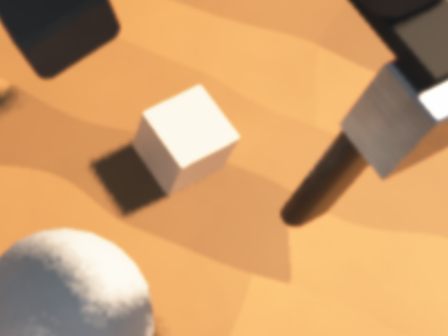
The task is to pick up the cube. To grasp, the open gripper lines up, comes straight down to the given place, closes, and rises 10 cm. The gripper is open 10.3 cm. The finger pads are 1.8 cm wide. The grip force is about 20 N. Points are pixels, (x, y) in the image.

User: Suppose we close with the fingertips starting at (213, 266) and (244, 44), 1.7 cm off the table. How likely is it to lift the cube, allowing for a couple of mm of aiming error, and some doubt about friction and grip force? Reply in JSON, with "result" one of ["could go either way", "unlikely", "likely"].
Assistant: {"result": "unlikely"}
